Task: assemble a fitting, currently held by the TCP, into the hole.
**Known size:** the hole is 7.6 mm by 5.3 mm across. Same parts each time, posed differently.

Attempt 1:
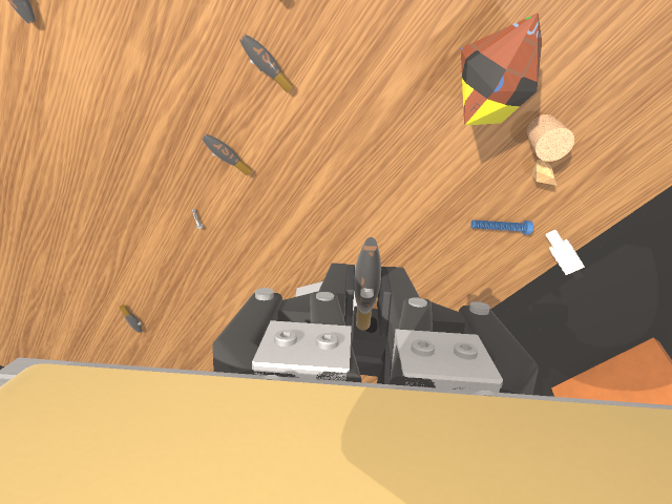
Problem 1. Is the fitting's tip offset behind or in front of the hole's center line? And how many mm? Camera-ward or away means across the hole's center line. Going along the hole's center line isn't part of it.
2.2 mm in front
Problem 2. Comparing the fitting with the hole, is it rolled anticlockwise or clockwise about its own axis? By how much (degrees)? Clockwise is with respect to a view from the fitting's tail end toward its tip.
0.0°
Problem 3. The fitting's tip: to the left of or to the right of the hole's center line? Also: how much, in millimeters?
2.8 mm left
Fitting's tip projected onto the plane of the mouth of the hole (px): (361, 326)

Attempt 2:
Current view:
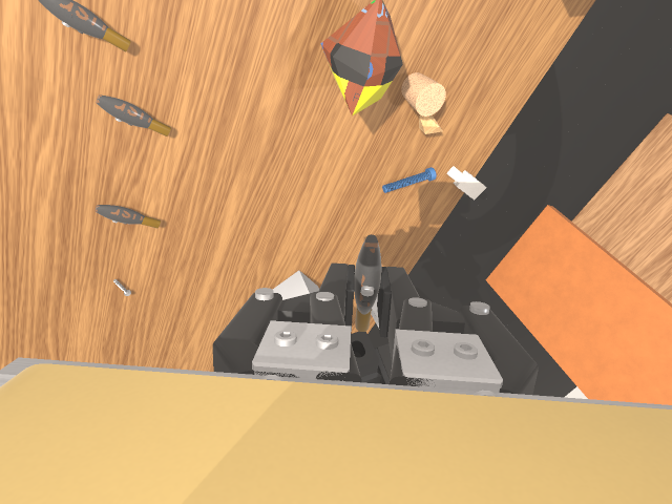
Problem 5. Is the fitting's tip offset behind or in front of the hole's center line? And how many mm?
1.1 mm in front
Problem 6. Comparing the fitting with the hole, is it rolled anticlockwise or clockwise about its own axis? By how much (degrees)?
24.0° clockwise
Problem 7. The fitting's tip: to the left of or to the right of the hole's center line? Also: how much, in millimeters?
0.6 mm right
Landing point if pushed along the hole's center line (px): (359, 351)

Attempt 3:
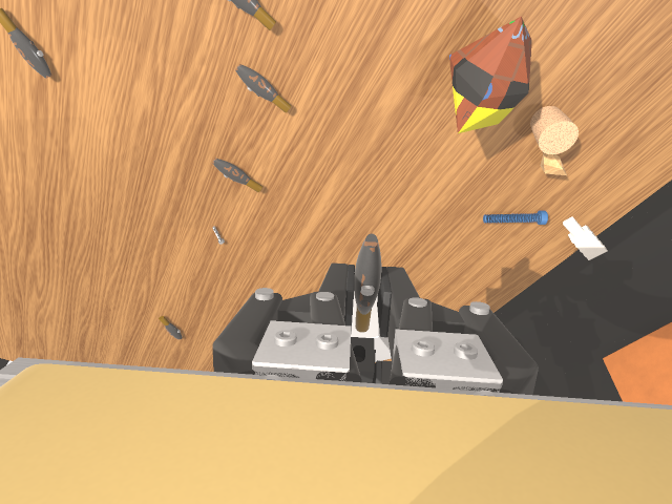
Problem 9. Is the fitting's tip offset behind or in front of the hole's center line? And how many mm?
0.0 mm
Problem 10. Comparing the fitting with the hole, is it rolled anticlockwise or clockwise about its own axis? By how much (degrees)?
0.0°
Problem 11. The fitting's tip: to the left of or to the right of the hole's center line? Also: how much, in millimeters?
0.0 mm
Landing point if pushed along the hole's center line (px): (358, 353)

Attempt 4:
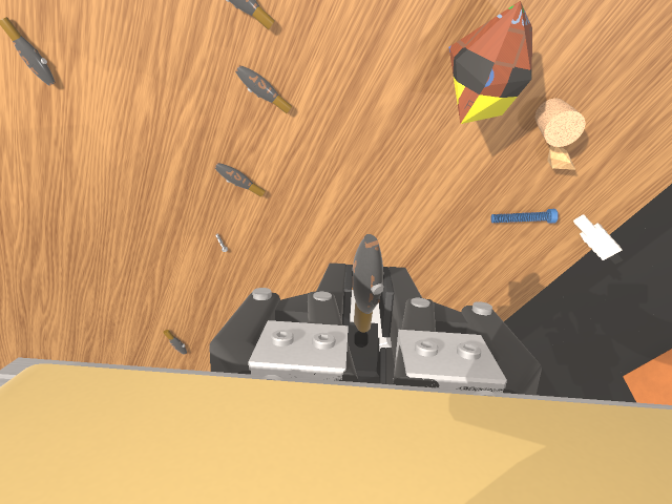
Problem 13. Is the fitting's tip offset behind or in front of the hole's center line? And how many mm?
0.1 mm behind
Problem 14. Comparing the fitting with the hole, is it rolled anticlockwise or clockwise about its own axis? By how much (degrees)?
28.8° anticlockwise
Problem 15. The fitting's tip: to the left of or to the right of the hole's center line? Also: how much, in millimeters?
0.1 mm right
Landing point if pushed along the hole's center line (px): (361, 338)
